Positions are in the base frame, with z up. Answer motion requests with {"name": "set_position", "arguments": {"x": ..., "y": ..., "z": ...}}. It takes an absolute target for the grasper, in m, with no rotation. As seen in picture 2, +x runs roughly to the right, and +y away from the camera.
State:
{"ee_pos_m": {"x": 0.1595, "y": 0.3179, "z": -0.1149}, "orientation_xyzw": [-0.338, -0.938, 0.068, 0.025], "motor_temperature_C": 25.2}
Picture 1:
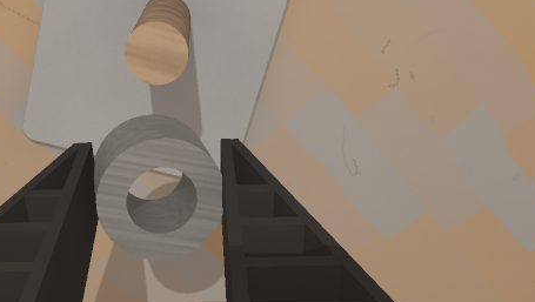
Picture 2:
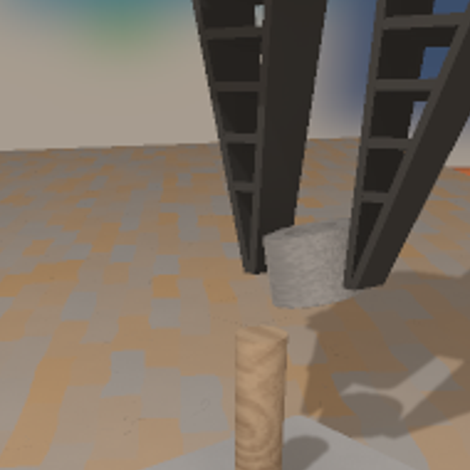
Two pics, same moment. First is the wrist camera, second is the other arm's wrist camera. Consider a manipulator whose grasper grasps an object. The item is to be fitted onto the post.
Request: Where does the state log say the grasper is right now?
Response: {"x": 0.1595, "y": 0.3179, "z": -0.1149}
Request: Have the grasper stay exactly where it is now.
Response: {"name": "set_position", "arguments": {"x": 0.1595, "y": 0.3179, "z": -0.1149}}
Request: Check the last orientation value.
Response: [-0.338, -0.938, 0.068, 0.025]
